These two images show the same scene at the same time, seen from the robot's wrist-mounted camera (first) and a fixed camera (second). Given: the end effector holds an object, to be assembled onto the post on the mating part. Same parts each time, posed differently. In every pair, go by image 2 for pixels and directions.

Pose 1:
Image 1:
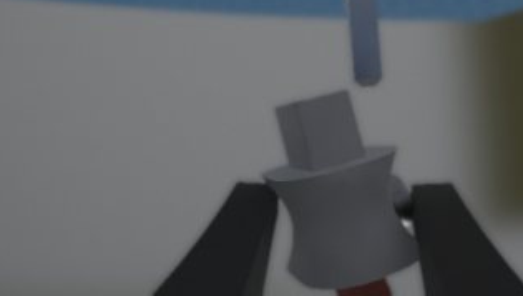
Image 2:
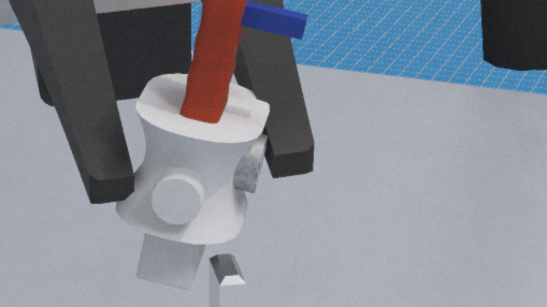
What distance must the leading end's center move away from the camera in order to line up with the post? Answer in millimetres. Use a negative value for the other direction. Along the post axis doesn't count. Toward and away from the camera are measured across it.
2.2
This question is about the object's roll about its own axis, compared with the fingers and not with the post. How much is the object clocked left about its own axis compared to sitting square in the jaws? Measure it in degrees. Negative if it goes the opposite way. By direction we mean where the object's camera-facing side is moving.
20
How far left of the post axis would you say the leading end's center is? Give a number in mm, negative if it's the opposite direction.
9.2
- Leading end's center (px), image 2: (170, 265)
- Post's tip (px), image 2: (227, 264)
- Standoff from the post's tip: 1.0 mm

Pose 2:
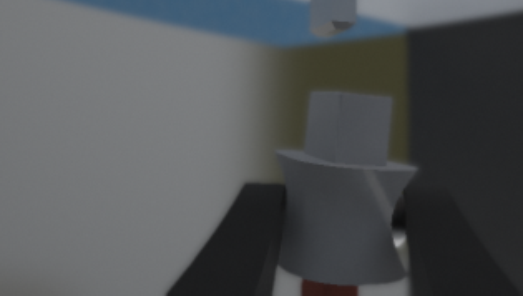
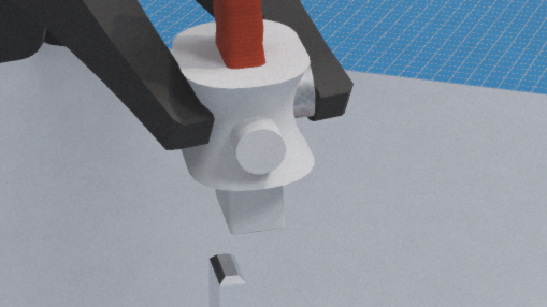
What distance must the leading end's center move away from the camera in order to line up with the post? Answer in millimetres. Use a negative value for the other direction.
0.4
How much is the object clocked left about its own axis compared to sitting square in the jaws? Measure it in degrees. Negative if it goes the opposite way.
21
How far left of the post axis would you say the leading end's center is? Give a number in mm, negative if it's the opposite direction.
-3.5
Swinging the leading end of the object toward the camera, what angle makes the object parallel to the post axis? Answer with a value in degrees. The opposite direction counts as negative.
4
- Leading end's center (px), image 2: (249, 211)
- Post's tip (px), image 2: (227, 264)
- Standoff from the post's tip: 9.7 mm

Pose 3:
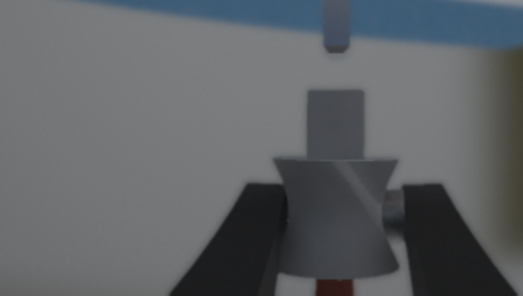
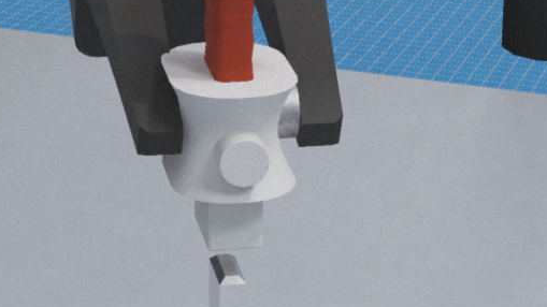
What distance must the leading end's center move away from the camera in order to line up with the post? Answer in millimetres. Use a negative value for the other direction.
-0.1
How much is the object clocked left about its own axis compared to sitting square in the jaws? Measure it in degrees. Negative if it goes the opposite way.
0
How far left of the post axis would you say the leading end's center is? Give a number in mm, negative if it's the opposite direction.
0.0
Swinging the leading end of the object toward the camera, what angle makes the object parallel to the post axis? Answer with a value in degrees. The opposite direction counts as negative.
0
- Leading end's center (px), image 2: (227, 231)
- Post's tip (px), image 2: (227, 264)
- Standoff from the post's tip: 5.9 mm

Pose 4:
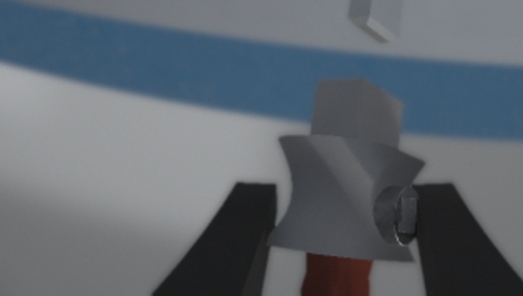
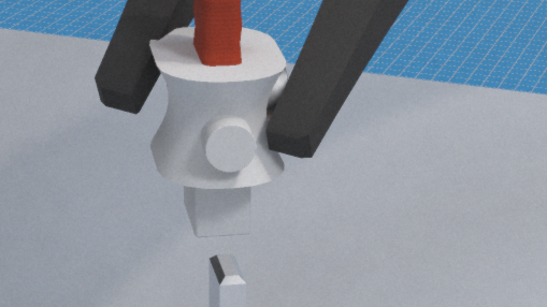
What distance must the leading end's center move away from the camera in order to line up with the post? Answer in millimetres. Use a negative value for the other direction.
2.5
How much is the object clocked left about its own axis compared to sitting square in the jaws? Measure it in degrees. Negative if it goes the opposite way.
-30
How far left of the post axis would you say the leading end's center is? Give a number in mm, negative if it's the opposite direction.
1.8
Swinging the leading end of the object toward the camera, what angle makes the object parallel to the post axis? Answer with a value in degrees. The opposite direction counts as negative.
0
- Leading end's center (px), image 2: (216, 217)
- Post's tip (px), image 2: (227, 264)
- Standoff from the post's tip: 9.4 mm

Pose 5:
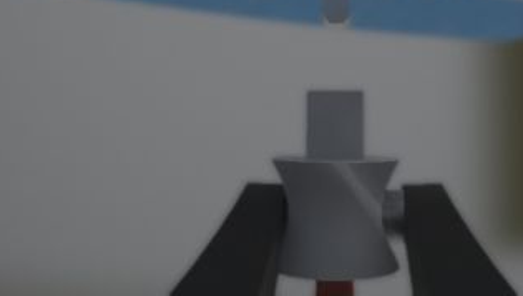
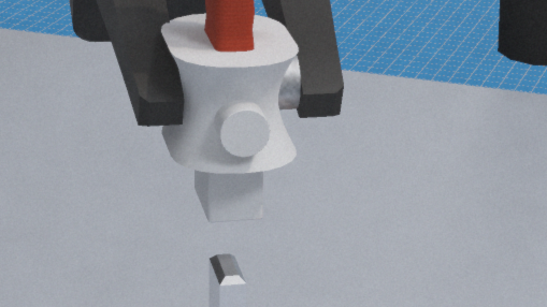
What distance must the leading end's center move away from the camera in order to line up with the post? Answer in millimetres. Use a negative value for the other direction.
0.0
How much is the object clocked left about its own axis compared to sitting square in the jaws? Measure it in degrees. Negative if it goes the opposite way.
0
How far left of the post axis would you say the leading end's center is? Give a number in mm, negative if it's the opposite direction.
0.0
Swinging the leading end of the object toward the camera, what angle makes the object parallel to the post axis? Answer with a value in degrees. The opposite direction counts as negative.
0
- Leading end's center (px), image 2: (227, 203)
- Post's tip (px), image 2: (227, 264)
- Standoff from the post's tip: 10.9 mm

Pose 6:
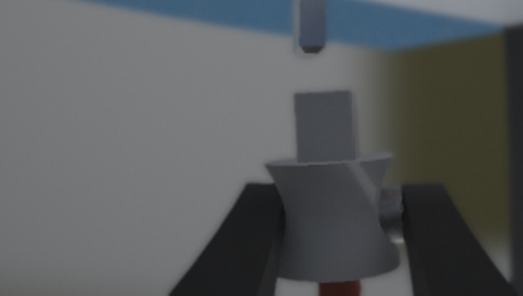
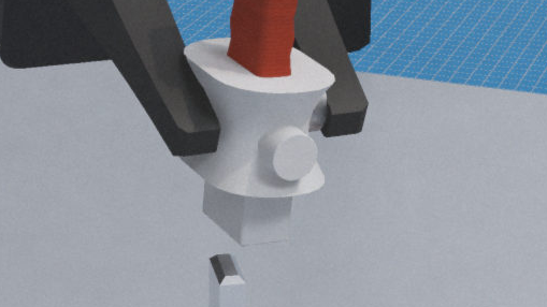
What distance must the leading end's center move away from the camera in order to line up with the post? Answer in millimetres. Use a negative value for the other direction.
-1.7
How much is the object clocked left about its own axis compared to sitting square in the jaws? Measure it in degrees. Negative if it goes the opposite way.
-5
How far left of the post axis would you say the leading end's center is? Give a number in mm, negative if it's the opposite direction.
-2.8
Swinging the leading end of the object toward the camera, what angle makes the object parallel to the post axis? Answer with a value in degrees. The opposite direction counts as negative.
-1
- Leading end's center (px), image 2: (244, 226)
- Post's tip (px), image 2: (227, 264)
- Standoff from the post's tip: 6.1 mm
